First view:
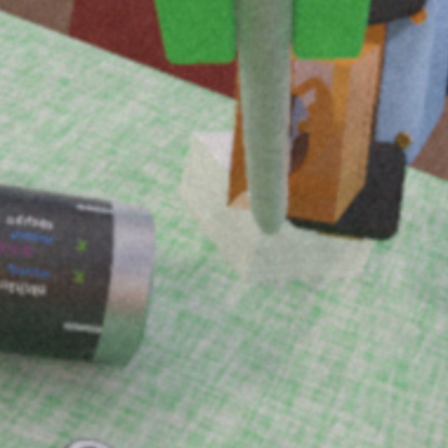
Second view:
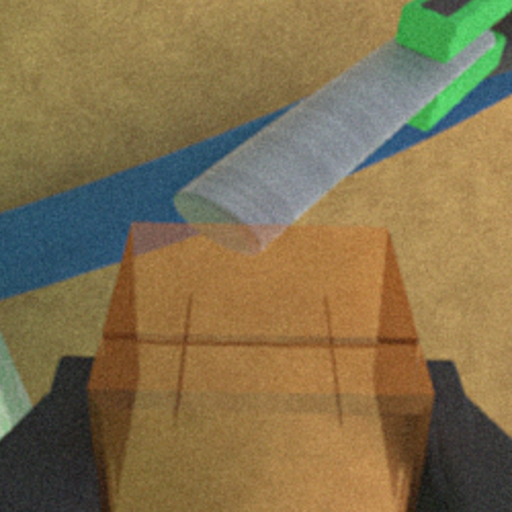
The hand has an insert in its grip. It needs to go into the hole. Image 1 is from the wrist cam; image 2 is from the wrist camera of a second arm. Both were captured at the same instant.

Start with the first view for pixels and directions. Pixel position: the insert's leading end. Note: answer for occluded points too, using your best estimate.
x=267, y=195
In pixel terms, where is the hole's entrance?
x=286, y=138
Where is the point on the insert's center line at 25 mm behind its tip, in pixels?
x=266, y=146
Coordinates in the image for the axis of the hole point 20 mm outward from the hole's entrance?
x=262, y=158
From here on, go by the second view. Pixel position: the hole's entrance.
x=258, y=304
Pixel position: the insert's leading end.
x=212, y=226
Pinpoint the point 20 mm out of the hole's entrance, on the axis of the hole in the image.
x=258, y=237
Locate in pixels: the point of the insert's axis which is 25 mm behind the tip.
x=300, y=155
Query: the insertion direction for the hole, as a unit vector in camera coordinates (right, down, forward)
[-0.01, 0.53, -0.85]
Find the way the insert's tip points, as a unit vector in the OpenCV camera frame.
[-0.56, 0.55, -0.61]
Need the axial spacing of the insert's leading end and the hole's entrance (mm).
20 mm
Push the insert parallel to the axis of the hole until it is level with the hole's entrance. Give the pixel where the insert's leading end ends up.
x=205, y=292
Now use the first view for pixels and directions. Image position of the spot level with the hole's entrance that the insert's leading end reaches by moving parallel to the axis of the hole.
x=291, y=172
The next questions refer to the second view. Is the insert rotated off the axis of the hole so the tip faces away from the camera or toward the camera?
away
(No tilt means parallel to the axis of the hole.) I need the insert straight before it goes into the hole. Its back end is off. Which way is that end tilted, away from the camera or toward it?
Toward the camera.
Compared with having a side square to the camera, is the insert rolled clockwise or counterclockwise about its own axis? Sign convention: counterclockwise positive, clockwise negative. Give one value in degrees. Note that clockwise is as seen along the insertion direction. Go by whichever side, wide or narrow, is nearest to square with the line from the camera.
-28
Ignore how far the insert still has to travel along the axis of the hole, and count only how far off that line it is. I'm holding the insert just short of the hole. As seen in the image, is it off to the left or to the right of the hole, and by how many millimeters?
To the left, 7 mm
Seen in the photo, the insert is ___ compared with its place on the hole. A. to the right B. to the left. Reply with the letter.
B
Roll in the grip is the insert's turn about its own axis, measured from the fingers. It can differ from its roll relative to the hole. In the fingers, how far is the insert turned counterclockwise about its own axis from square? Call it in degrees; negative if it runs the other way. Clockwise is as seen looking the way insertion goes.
4
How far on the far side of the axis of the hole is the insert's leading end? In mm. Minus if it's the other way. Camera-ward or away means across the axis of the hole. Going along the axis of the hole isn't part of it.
-1
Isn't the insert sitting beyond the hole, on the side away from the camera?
No
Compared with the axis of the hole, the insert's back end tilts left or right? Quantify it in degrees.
right, 33 deg
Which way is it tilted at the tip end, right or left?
left
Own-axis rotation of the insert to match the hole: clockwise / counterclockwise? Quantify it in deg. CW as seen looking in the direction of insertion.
clockwise, 14 deg
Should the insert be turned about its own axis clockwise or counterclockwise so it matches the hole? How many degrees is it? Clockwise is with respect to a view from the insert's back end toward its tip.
clockwise, 14 deg
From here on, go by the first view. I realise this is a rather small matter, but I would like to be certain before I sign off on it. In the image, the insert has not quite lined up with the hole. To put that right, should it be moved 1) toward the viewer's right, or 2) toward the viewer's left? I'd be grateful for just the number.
2
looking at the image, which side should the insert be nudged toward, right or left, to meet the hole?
left
